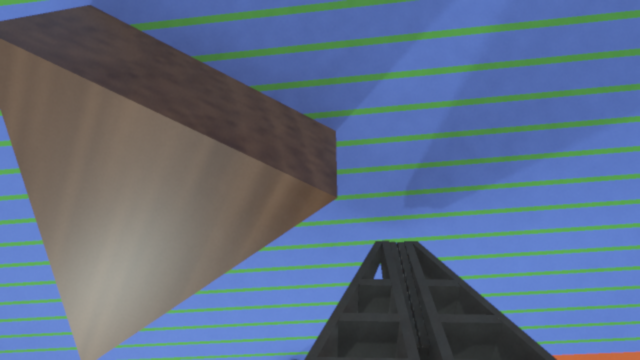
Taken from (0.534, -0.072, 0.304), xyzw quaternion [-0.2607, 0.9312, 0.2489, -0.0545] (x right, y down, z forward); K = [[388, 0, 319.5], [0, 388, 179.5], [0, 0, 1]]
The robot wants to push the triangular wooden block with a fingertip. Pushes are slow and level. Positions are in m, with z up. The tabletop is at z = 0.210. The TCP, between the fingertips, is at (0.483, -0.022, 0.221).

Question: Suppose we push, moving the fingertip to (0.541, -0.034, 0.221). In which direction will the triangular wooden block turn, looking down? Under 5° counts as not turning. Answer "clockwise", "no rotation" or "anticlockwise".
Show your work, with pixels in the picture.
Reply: The push goes from (395, 251) to (217, 107).
In the picture, it goes mostly left.
The center of mass is at (165, 186). Projected to the push's height, it's at (173, 175).
The push's line passes above the center of mass.
Pushing left, above the center of mass, turns it counterclockwise.
Answer: anticlockwise

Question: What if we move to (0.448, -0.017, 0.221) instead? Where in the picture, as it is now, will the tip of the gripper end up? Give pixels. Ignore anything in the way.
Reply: (478, 309)

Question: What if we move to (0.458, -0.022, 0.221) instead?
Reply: (463, 285)

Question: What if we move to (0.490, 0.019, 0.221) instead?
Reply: (296, 327)
